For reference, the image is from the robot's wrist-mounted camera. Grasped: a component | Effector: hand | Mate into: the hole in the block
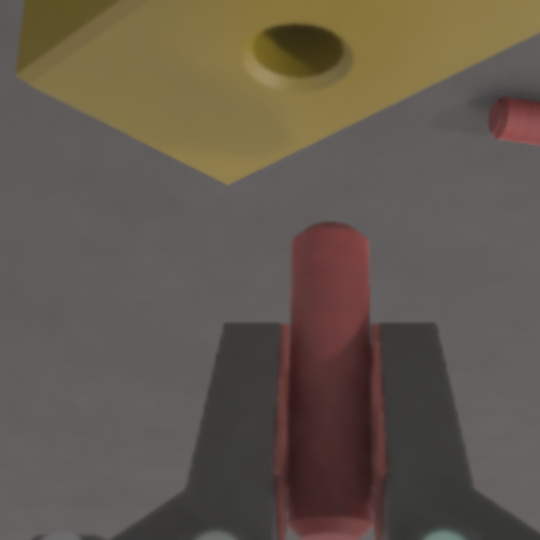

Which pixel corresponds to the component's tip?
[330, 233]

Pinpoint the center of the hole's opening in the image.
[297, 59]

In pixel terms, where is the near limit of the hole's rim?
[297, 30]

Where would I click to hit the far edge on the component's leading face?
[329, 245]

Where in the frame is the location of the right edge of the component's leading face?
[356, 233]

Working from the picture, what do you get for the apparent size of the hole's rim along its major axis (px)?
91 px

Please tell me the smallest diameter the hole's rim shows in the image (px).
56 px

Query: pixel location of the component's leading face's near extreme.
[330, 221]

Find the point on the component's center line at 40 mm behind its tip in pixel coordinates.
[330, 531]

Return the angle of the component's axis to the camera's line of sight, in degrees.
63 degrees

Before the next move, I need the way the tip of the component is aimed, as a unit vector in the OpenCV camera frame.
[0.00, -0.94, 0.34]

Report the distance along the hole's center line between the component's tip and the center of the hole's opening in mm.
13.3 mm

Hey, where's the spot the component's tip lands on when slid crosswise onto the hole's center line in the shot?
[296, 156]

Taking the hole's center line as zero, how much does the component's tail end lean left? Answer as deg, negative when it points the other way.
0

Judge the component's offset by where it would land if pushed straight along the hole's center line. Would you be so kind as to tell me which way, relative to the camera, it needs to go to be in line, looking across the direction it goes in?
Toward the camera

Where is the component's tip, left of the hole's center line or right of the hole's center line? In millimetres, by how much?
Right, 4.2 mm
